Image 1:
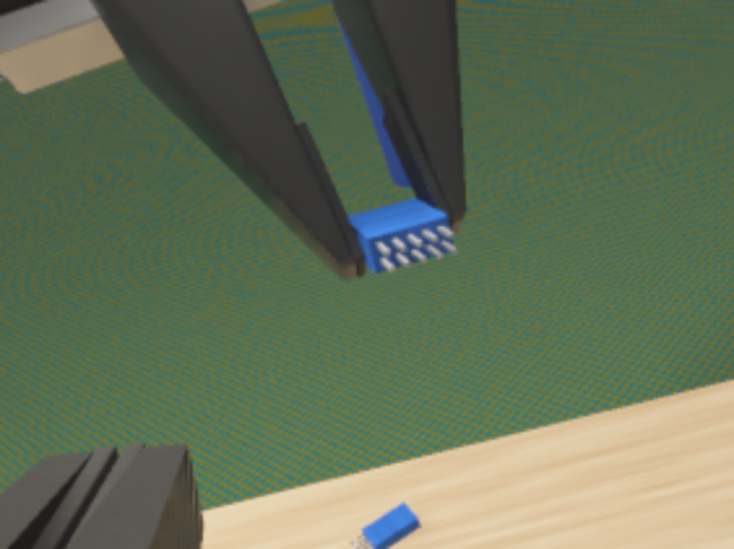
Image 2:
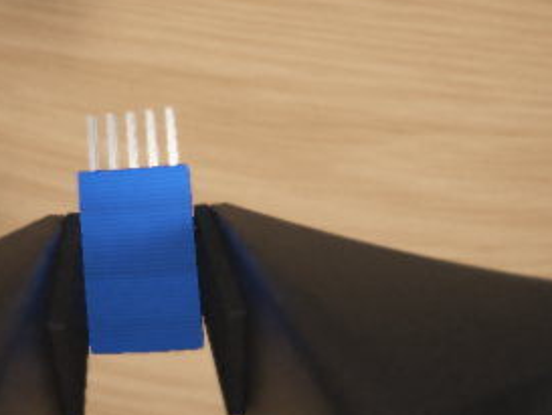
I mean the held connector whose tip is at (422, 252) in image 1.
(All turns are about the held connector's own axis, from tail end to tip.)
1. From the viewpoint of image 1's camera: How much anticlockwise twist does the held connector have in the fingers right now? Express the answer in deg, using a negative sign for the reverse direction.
-7

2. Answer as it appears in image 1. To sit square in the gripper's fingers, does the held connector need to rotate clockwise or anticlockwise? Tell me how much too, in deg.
Anticlockwise, 7°

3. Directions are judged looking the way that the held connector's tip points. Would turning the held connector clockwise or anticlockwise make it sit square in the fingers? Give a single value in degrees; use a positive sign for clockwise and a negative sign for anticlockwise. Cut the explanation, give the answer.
7

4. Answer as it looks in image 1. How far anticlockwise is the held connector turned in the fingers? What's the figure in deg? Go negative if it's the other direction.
-7
